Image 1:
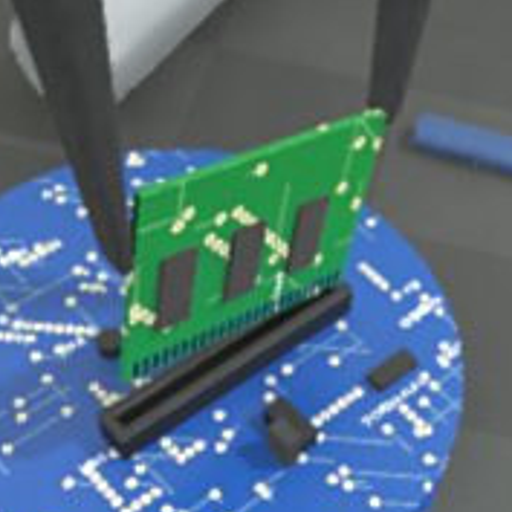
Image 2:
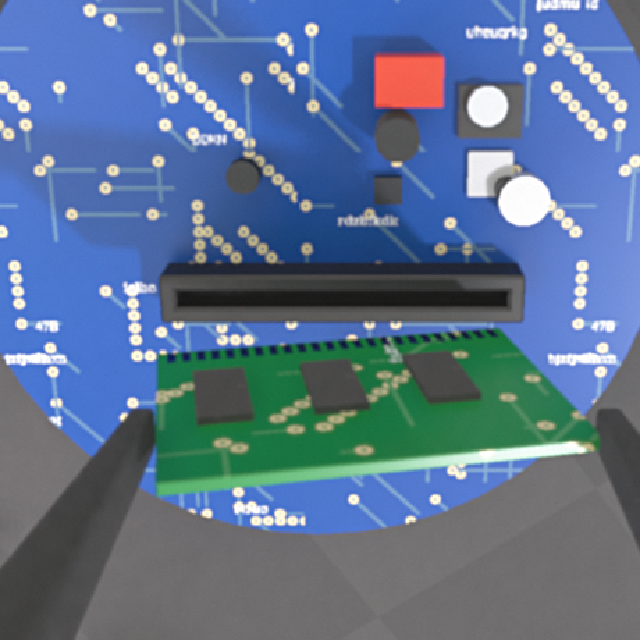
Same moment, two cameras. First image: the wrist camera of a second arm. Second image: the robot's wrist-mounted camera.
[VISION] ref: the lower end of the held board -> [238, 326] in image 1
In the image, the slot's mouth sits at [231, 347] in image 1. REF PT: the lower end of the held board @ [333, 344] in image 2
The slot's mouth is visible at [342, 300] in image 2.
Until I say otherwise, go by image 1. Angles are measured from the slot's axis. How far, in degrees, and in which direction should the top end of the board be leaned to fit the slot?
8° to the left

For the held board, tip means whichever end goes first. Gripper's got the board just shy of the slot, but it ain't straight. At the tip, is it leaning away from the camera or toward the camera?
Toward

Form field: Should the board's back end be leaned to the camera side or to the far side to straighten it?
The back end should be leaned 9° to the camera side.
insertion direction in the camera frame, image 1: [-0.10, 0.52, 0.85]

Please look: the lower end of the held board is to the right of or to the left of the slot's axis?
right

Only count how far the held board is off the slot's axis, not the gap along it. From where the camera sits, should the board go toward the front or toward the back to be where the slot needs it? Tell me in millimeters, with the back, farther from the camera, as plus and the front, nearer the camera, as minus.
+3 mm
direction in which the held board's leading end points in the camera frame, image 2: [-0.20, -0.28, 0.94]
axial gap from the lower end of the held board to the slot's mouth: 10 mm
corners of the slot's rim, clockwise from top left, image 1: [115, 415], [327, 278], [337, 287], [124, 425]
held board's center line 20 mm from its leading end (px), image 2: [359, 401]
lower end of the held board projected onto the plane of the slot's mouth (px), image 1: [238, 360]

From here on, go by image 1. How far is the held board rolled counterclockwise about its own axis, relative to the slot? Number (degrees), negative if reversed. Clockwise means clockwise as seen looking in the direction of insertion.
0
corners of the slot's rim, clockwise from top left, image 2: [175, 292], [508, 292], [508, 308], [176, 308]
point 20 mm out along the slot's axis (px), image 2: [337, 351]
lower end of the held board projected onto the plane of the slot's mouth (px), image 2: [336, 319]
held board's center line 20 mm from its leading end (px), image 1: [255, 238]
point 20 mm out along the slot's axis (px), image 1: [230, 277]

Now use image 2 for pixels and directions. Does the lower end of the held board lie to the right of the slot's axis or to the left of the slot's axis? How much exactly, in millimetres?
1 mm left

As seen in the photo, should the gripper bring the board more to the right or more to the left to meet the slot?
It should bring it more to the right.
